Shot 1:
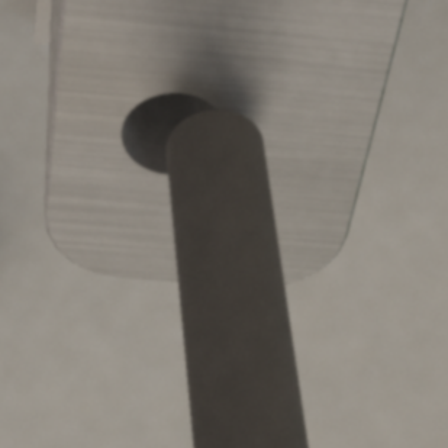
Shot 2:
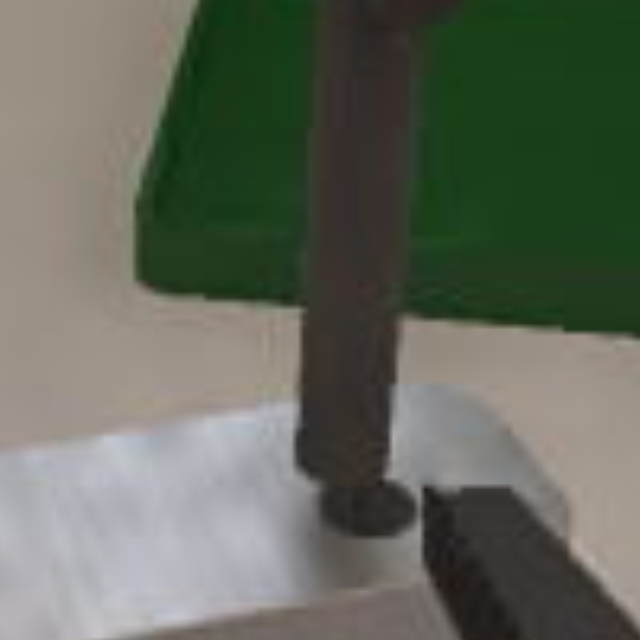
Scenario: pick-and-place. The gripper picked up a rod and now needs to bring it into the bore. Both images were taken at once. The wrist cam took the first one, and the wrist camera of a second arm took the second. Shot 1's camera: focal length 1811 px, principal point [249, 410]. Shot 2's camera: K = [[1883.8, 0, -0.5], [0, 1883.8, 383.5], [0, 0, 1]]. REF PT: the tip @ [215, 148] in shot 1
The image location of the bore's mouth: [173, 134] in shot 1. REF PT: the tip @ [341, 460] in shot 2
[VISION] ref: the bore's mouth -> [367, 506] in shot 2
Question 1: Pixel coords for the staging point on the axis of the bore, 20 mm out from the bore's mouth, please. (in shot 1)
[180, 292]

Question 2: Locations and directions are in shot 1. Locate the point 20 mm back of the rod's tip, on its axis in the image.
[234, 309]

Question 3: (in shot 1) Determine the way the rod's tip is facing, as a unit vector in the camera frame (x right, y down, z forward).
[-0.09, -0.75, 0.66]

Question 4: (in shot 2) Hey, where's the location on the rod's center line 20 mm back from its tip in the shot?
[354, 274]

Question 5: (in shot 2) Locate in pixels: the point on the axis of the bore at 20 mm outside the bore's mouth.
[386, 326]

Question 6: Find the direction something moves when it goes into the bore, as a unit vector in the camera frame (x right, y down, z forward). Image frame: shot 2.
[0.03, 0.82, 0.57]

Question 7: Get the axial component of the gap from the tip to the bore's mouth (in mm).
3.2

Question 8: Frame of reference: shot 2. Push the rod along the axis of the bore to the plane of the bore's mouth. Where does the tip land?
[338, 487]

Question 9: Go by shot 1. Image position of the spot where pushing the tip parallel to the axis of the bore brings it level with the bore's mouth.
[213, 125]

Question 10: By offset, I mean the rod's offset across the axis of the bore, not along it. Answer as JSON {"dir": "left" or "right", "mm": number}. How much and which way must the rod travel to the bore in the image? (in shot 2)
{"dir": "right", "mm": 2.8}

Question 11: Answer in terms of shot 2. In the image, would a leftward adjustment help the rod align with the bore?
No

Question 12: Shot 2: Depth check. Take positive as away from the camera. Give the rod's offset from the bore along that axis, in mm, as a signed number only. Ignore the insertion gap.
+2.4

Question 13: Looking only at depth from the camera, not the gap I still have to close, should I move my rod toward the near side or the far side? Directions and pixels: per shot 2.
Toward the near side.

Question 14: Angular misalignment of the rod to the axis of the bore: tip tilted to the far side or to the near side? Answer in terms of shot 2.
near side

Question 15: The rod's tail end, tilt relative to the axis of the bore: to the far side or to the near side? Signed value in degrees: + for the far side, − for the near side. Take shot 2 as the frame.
+2

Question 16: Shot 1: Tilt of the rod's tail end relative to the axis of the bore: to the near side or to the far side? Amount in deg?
0°

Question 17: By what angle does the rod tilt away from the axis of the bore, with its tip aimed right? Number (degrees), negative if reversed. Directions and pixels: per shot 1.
-2

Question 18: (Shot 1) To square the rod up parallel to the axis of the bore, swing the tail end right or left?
left
